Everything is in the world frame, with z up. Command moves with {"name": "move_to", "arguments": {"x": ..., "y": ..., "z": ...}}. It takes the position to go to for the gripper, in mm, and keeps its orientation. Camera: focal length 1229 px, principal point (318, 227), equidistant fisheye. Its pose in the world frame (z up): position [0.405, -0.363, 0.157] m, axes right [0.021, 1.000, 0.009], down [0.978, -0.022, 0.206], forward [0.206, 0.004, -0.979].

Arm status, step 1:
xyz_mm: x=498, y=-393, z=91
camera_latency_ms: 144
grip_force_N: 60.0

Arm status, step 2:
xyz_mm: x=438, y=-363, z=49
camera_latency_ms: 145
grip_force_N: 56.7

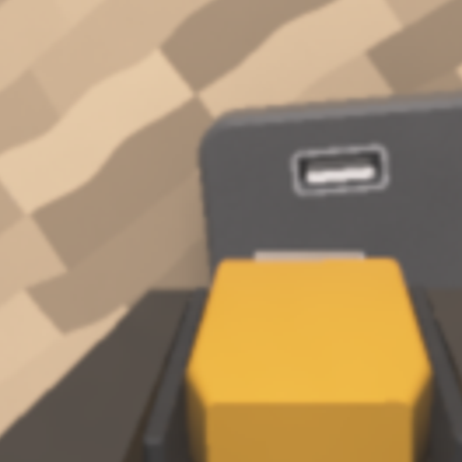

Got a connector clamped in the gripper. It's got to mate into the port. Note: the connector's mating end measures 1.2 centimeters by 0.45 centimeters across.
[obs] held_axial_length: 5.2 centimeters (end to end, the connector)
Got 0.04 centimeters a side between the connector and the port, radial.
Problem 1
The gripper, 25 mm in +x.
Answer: {"name": "move_to", "arguments": {"x": 463, "y": -363, "z": 49}}
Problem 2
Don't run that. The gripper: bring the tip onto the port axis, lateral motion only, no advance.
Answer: {"name": "move_to", "arguments": {"x": 435, "y": -358, "z": 49}}
